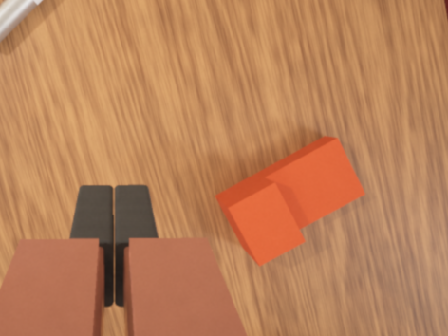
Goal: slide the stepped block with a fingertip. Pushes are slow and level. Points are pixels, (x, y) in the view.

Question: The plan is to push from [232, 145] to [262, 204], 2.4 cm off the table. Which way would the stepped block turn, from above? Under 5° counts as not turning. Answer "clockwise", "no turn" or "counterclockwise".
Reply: counterclockwise
